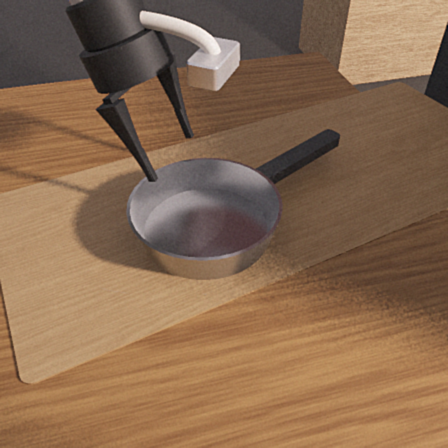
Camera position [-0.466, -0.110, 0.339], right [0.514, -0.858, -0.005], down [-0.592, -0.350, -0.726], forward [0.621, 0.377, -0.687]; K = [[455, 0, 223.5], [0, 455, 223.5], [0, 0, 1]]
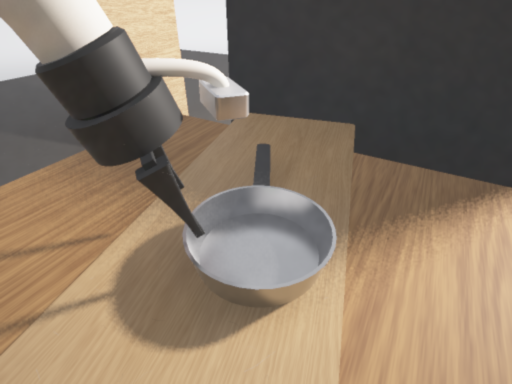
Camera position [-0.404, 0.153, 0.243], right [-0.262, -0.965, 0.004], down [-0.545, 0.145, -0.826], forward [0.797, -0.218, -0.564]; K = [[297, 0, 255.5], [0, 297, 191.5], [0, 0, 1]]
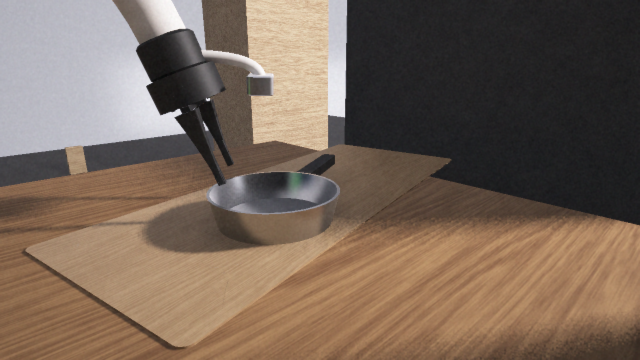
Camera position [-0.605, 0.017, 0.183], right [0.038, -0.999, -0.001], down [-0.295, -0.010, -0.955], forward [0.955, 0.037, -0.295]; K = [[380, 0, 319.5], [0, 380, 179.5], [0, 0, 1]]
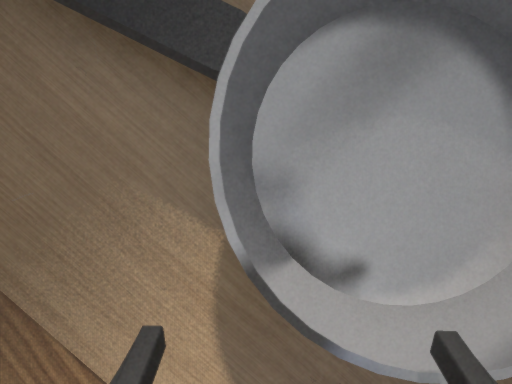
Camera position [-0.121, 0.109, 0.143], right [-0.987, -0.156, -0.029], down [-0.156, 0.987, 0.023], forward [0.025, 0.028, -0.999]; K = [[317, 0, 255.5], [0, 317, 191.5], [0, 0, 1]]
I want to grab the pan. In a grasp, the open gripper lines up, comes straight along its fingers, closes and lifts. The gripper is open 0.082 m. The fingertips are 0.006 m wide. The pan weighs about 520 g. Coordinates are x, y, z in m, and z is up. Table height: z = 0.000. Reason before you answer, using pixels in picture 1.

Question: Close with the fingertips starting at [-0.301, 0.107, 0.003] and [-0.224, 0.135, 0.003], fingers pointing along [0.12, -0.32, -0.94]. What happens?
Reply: Open fingertips: [115, 300] and [143, 238]
Their height above the table: 0.003 m
Way in: a finger hits the pan at [127, 206].
Answer: A finger hits the pan on the way in.
